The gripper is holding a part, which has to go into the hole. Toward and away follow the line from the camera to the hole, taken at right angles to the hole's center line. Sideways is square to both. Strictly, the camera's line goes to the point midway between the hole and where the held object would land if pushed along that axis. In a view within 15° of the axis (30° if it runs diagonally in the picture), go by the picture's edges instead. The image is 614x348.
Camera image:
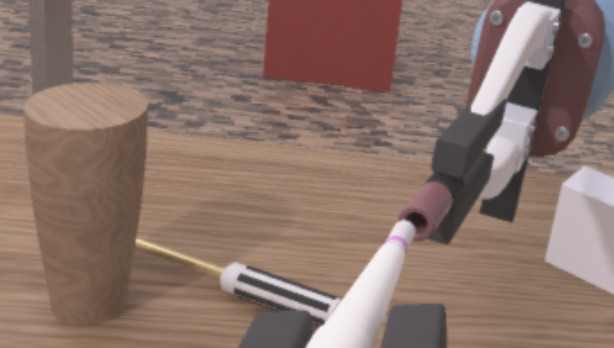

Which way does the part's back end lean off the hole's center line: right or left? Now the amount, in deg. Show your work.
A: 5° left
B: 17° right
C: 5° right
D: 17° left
Tip at (405, 228)
30 mm back along its center line: (361, 312)
If it were straight, that would be at (341, 310)
The difference has a component of 17.0 px right
At about 6.57 px/mm, that's 17.0 / 6.57 = 2.6 mm
Its back end leans asin(2.6 / 30) = 5° that way, so its tip points left
Answer: C
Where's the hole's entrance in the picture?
(415, 224)
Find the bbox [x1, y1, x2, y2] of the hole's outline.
[404, 212, 427, 235]
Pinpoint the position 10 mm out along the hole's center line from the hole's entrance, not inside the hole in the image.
(398, 246)
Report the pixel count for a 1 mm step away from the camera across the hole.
4.6
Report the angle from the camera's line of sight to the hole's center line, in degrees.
30°
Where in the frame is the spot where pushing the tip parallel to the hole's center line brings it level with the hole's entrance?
(414, 217)
